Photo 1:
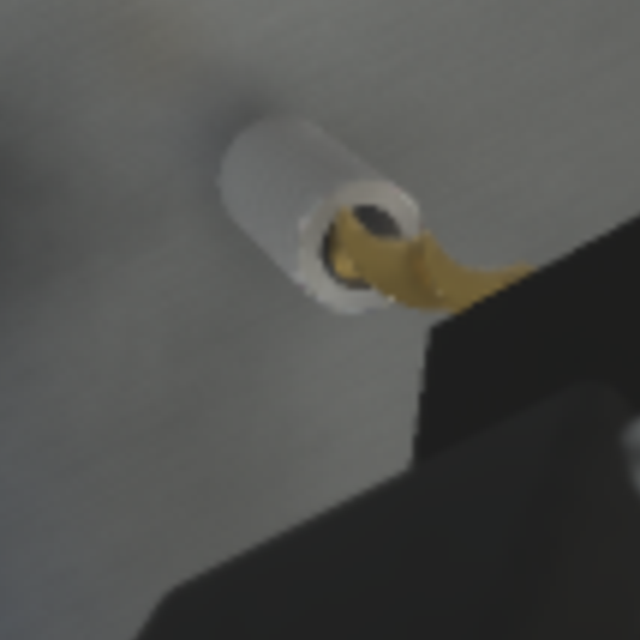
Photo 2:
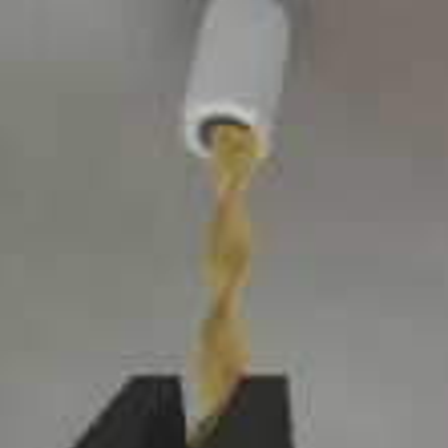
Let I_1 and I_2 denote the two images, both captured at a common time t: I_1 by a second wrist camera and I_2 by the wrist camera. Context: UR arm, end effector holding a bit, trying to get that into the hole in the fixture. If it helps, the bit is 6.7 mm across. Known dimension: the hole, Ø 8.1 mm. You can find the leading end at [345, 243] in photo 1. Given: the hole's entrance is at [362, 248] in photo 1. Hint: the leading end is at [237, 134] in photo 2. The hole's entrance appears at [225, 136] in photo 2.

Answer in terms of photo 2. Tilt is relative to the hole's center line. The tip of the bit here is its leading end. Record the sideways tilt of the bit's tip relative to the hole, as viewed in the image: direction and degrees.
Left, 5°
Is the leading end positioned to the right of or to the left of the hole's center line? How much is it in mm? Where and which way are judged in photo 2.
right, 1 mm
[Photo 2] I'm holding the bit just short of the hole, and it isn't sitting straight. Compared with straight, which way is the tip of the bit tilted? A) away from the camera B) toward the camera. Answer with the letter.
B
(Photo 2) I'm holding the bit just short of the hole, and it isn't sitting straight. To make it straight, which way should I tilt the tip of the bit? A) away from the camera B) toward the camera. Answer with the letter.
A
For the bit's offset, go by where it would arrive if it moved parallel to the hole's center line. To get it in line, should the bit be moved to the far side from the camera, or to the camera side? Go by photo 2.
To the far side from the camera, 1 mm.
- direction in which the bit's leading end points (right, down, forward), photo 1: [-0.51, -0.19, 0.84]
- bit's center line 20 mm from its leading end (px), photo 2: [229, 254]
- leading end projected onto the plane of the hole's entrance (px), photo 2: [237, 131]
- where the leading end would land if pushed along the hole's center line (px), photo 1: [343, 241]
